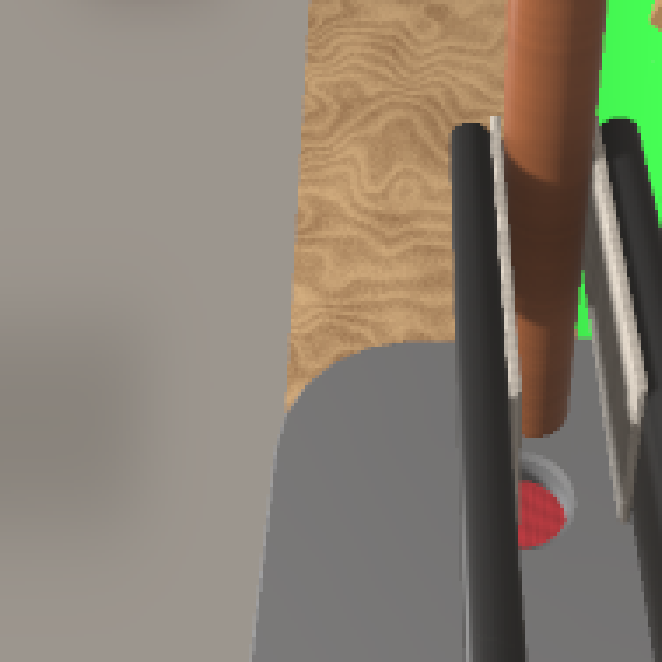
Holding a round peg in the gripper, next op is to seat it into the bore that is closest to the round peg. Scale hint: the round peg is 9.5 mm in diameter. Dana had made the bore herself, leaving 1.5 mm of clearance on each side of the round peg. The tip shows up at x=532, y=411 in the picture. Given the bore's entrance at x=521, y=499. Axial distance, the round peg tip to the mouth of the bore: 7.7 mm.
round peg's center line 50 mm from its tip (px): x=549, y=132
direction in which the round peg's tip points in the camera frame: [0.03, 0.77, 0.64]
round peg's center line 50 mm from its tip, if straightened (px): x=543, y=133
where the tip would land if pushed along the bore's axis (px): x=530, y=444
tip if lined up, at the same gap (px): x=522, y=467
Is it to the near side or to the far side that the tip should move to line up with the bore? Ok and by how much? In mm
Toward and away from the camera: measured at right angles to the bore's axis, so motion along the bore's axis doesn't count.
near side, 8 mm
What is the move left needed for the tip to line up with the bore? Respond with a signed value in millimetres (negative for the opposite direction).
1
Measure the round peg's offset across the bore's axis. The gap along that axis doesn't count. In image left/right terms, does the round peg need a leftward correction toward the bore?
Yes
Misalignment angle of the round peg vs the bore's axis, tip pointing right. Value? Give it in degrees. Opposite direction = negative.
-1
